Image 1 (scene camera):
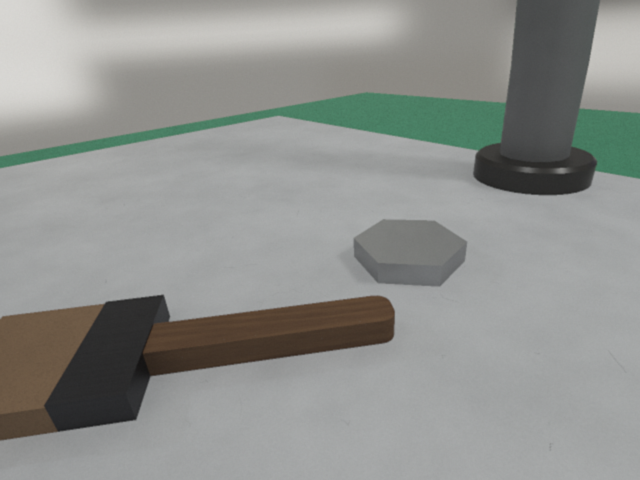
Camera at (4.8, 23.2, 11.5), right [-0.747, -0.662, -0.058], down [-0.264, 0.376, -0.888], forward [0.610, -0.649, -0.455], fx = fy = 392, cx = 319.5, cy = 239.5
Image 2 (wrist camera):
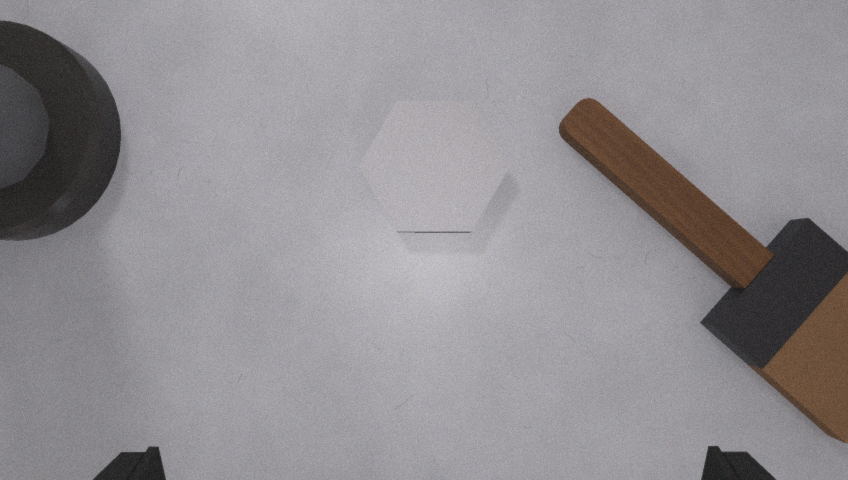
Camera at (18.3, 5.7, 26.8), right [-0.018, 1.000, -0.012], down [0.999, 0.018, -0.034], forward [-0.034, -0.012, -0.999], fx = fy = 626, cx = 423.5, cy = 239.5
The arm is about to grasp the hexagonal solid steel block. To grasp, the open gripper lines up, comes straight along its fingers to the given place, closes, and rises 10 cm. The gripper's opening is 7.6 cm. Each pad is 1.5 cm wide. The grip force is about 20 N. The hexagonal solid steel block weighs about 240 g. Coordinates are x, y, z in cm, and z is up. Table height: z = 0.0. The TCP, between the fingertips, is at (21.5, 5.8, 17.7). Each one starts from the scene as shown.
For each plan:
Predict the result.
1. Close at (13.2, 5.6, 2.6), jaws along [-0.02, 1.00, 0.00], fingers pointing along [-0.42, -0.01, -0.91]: The fingers miss it, and close on air.
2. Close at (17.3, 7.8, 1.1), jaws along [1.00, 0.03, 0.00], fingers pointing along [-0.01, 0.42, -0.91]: A finger hits the hexagonal solid steel block on the way in.
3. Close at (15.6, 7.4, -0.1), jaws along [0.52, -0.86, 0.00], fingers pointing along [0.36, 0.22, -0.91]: A finger hits the table on the way in.
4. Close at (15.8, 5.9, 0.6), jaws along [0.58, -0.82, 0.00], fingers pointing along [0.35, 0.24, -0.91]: It's held firmly, and lifts cleanly.
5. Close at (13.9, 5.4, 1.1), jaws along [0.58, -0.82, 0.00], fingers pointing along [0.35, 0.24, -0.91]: It's held firmly, and lifts cleanly.
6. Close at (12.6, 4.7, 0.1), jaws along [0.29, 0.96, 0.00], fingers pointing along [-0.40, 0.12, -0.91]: A finger hits the hexagonal solid steel block on the way in.
